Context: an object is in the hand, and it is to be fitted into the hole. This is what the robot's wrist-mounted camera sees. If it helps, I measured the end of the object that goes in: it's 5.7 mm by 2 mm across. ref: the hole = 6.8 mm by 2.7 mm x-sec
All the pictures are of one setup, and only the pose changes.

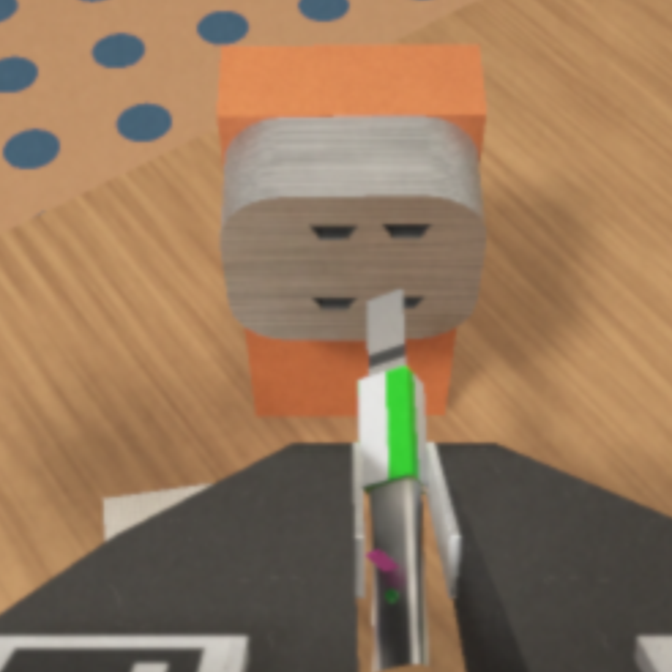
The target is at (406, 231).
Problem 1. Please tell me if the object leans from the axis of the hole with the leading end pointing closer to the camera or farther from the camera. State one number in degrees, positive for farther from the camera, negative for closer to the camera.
0
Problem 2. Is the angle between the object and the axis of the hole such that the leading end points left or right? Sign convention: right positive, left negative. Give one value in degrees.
0
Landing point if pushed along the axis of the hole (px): (384, 229)

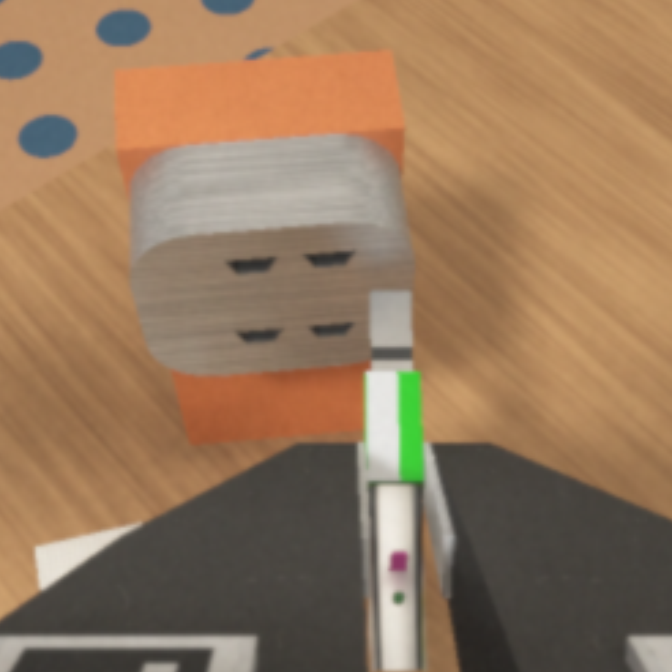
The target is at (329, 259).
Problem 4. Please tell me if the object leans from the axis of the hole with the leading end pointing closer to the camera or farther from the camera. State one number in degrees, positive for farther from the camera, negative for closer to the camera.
1
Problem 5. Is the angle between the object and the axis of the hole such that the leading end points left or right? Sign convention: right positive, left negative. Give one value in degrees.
6
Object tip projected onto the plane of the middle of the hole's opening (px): (386, 275)

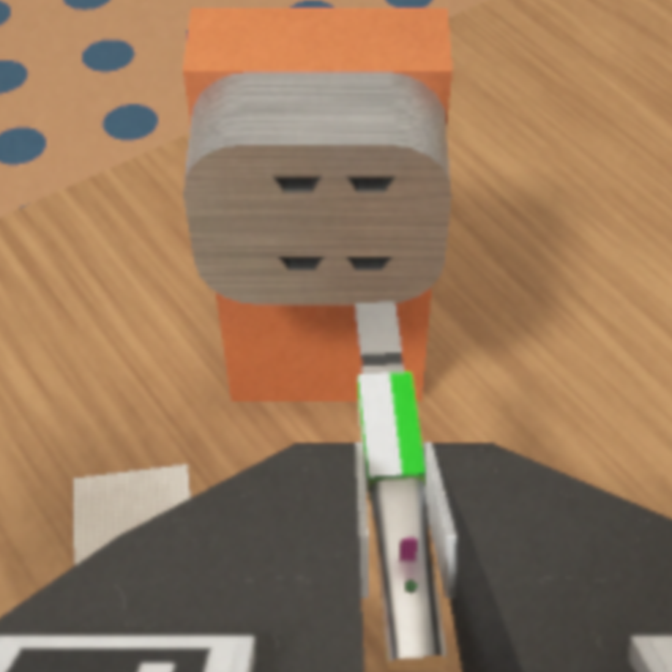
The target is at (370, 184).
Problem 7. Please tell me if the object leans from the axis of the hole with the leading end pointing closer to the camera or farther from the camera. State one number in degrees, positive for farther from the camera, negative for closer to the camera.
1
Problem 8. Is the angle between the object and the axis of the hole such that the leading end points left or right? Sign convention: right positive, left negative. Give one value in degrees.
-4
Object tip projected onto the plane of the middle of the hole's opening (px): (373, 217)

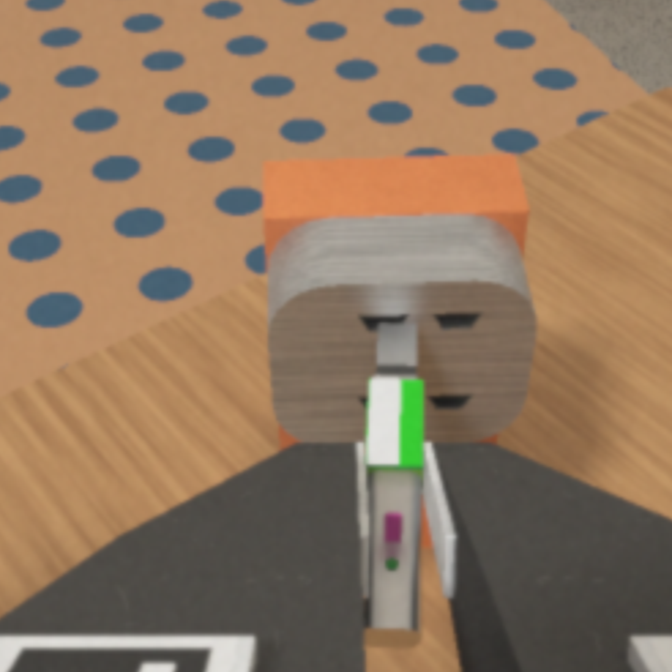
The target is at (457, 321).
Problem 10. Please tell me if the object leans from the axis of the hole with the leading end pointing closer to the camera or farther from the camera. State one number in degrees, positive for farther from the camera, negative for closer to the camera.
3
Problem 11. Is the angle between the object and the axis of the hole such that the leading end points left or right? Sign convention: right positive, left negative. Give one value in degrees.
5
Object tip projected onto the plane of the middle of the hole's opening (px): (397, 326)

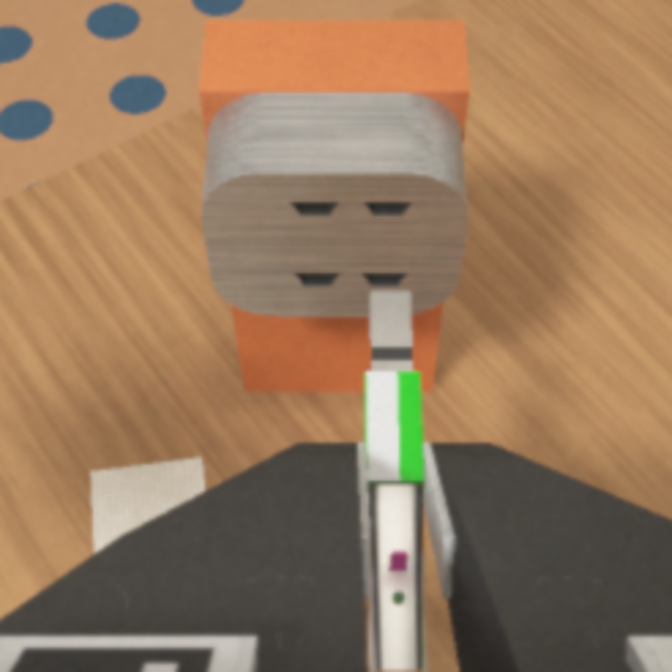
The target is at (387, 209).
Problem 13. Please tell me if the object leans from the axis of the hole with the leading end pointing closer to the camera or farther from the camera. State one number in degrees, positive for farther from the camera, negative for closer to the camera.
0
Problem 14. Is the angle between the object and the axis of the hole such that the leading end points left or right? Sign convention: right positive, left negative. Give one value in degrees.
0
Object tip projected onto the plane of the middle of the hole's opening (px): (387, 209)

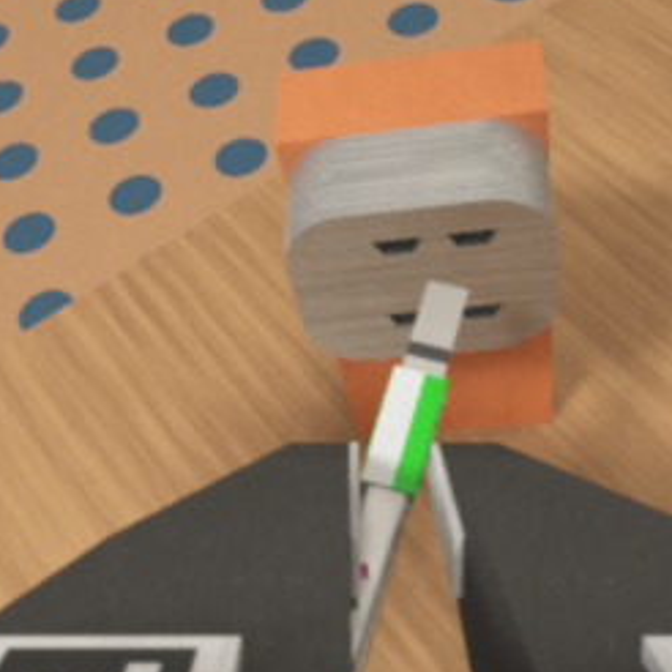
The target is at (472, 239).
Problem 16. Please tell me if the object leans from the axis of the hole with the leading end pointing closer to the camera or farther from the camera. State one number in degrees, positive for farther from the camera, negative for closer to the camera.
-9
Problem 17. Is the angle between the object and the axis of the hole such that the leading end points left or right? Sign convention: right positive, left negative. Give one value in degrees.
17
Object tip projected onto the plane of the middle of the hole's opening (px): (445, 231)

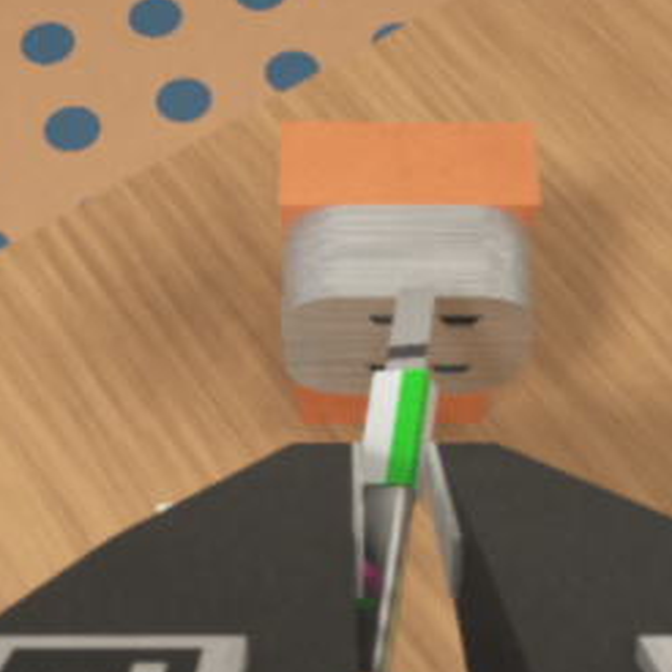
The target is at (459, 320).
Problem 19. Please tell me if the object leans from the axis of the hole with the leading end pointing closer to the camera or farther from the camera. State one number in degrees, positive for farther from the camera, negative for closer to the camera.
3
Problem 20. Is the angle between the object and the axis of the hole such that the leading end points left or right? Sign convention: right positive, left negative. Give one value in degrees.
8
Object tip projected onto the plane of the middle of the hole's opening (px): (419, 258)

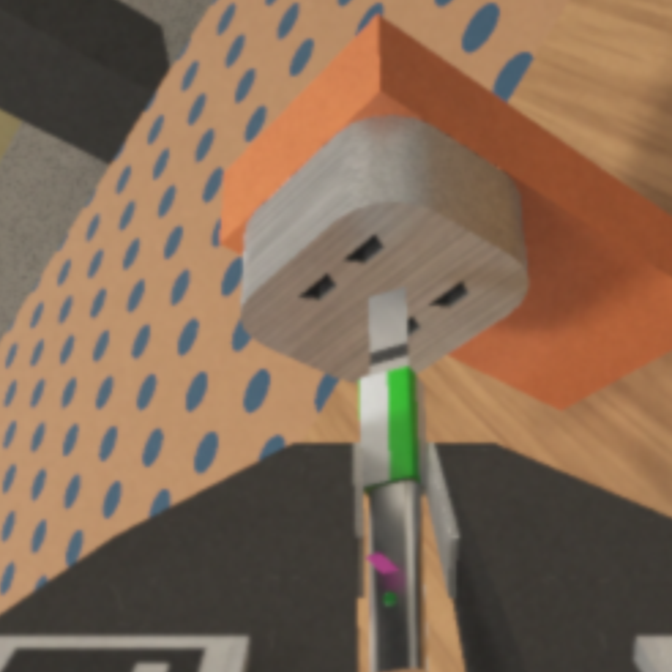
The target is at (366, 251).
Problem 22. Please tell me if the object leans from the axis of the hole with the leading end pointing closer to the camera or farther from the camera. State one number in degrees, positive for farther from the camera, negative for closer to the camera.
0
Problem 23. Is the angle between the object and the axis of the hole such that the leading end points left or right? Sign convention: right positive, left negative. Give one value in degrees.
0
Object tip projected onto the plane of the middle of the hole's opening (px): (389, 264)
